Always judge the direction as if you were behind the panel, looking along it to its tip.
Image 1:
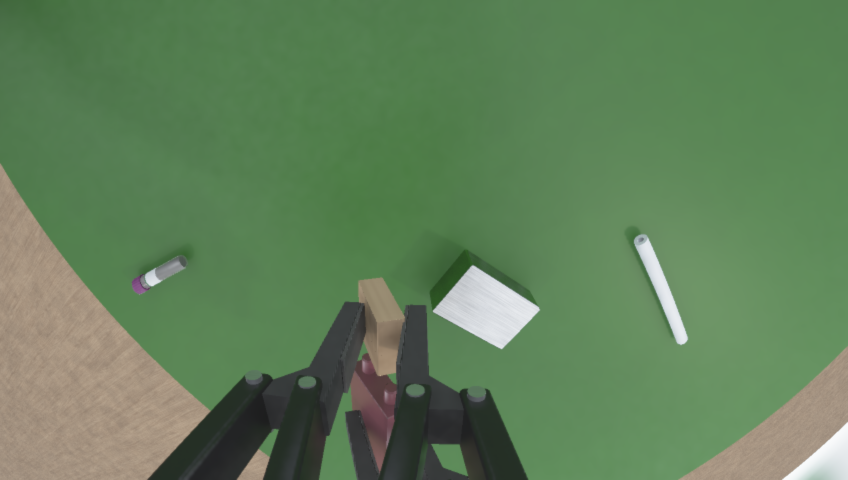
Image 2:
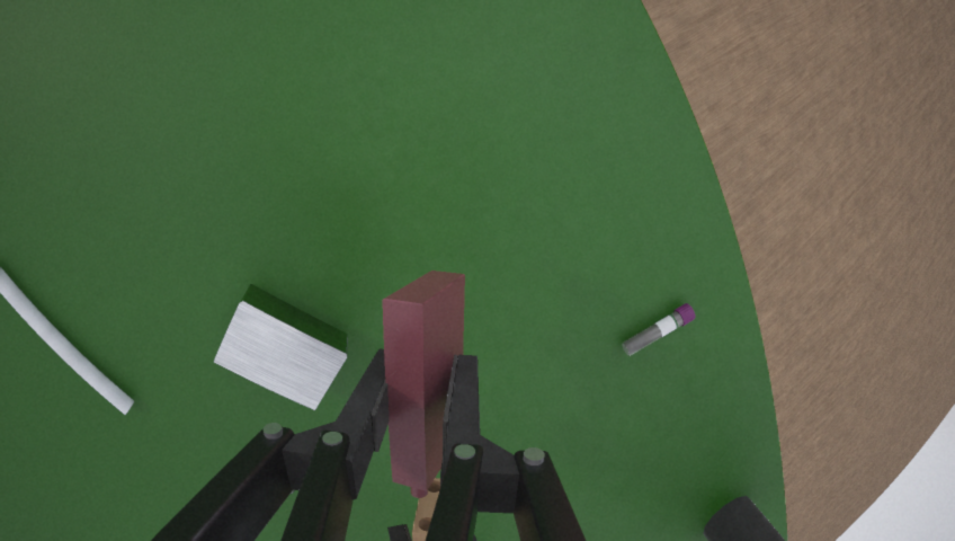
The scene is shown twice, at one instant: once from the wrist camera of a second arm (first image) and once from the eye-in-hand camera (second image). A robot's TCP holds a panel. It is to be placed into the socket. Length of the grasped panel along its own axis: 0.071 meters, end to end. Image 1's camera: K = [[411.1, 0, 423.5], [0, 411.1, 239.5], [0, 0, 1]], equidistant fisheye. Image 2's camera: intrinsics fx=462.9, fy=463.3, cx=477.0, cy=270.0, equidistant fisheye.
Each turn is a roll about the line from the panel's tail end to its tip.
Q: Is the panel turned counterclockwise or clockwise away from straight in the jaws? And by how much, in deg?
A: clockwise, 15°
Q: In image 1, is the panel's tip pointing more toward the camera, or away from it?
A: toward
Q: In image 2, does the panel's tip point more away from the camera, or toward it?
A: away
